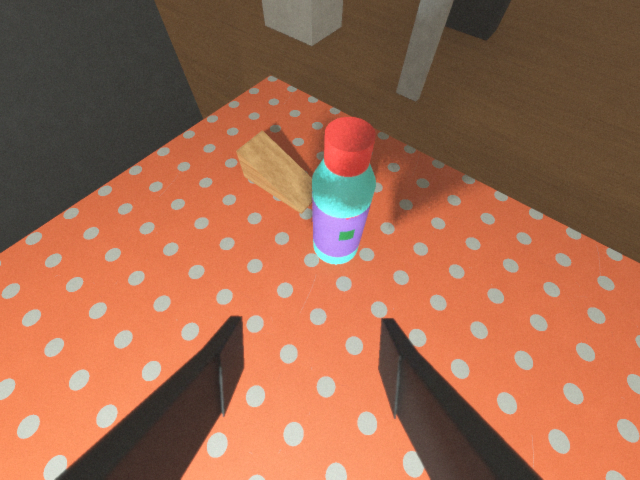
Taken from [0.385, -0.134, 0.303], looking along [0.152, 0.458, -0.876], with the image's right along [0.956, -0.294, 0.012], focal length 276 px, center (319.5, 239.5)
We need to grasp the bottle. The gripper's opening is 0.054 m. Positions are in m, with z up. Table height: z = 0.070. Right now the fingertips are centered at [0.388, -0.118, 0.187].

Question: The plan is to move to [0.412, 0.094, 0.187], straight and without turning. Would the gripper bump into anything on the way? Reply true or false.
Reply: true

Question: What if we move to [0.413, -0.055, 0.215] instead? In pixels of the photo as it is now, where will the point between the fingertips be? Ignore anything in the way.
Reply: [325, 168]

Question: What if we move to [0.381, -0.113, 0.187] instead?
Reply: [291, 336]

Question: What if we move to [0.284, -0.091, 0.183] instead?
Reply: [40, 358]

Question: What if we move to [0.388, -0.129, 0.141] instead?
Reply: [318, 378]
